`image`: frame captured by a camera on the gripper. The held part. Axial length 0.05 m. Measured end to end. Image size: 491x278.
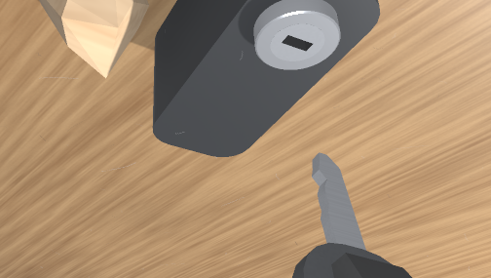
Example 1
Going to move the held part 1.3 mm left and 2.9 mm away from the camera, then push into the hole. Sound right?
Not yet. Tilt the held part's tail end 6° left and 8° away from the camera, pivoting on its leading end. Then make that move, and push it straight in.
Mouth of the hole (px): (297, 43)
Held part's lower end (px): (319, 157)
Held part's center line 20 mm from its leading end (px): (343, 236)
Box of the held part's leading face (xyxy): [312, 152, 327, 162]
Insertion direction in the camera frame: [0.04, -0.85, 0.52]
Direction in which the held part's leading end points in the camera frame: [-0.02, -0.75, 0.66]
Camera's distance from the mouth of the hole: 15.8 cm
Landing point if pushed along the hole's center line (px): (301, 33)
